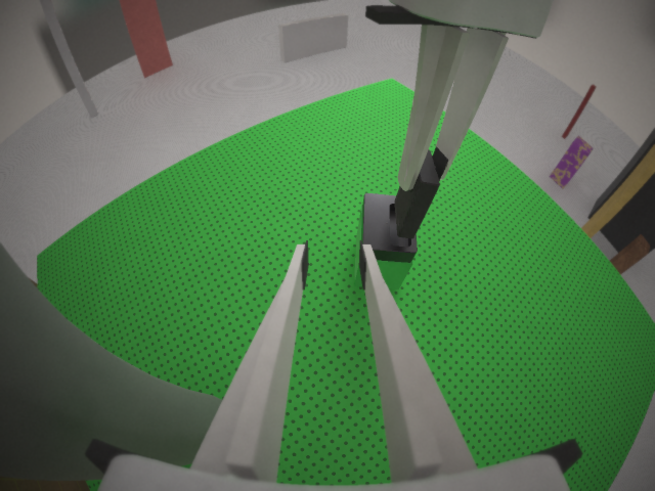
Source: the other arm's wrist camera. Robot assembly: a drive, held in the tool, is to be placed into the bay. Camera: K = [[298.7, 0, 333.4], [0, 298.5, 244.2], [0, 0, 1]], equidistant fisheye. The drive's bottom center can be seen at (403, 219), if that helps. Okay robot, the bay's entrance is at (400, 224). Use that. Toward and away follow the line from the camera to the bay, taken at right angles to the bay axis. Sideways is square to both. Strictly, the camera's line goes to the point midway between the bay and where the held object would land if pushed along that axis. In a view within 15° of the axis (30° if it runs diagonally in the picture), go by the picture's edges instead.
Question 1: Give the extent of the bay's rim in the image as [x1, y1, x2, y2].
[389, 203, 411, 247]
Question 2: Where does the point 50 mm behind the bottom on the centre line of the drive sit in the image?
(421, 176)
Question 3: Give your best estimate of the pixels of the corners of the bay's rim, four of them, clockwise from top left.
(389, 203), (408, 205), (411, 247), (390, 245)
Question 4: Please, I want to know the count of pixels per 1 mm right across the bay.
1.1
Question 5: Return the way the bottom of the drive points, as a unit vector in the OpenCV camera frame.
[-0.10, 0.59, 0.80]
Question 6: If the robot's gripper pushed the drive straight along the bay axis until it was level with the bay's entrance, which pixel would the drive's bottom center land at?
(400, 227)
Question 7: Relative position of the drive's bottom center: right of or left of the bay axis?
Right
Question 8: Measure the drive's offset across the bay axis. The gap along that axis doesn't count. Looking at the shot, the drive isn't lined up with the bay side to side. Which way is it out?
Right
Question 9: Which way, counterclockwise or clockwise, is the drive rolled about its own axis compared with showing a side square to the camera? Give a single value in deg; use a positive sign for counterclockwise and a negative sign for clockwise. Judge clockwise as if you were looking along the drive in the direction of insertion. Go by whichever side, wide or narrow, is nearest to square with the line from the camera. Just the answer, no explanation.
22
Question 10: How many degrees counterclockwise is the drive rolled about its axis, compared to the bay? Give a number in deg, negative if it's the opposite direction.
0
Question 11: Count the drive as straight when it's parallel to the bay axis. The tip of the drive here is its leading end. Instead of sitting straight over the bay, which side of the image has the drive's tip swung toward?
Left
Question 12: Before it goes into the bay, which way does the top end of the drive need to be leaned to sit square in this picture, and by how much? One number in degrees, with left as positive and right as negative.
2°
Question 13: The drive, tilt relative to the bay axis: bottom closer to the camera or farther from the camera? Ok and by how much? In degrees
Closer, 6°
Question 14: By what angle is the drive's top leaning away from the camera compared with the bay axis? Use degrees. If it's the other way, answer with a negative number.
6
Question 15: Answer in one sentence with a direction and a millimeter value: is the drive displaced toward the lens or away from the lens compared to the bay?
It is displaced 3.4 mm toward the lens.
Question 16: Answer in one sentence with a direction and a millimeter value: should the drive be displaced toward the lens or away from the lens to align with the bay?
It should be displaced 3.4 mm away from the lens.
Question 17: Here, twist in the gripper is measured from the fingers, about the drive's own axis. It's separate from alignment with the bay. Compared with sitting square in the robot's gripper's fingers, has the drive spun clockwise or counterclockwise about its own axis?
Clockwise
